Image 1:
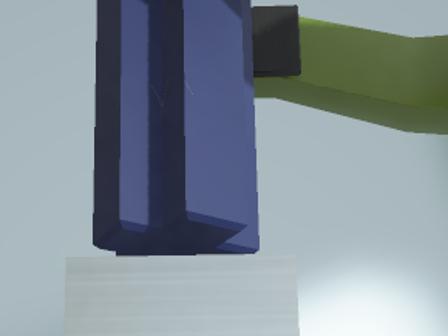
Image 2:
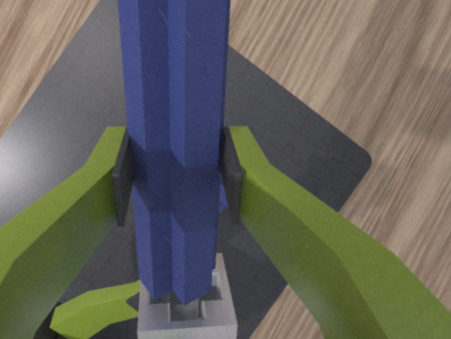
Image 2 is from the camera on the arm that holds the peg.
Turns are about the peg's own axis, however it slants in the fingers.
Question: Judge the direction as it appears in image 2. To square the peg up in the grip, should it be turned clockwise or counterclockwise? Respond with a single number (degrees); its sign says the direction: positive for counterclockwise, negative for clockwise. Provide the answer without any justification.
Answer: -31.5
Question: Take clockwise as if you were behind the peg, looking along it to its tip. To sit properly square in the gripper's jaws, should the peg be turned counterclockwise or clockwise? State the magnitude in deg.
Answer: clockwise, 31.5°
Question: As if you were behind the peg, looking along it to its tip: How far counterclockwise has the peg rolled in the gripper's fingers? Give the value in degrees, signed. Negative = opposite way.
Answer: 31.5
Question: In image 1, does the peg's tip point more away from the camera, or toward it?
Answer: toward
